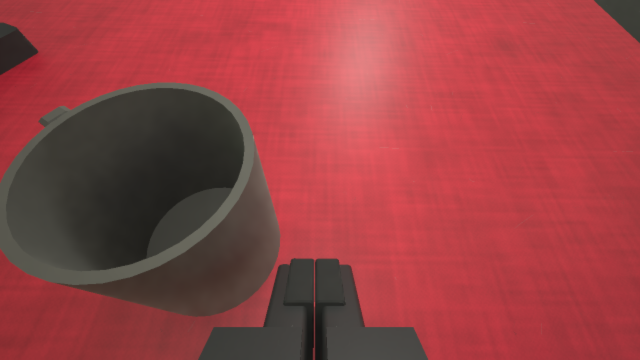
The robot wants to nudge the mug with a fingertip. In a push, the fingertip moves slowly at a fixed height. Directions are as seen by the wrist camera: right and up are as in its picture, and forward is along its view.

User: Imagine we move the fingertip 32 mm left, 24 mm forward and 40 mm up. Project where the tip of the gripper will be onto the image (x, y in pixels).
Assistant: (244, 180)

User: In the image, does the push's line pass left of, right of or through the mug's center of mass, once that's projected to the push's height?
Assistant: Right of it

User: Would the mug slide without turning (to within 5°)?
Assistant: No.

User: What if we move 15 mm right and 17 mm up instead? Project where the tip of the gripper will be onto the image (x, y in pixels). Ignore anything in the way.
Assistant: (356, 243)

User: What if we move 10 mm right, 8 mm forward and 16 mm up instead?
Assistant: (339, 240)

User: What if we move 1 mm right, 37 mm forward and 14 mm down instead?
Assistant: (318, 288)

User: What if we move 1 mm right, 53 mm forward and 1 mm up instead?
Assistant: (317, 250)

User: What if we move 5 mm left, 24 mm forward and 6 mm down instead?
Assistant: (305, 282)
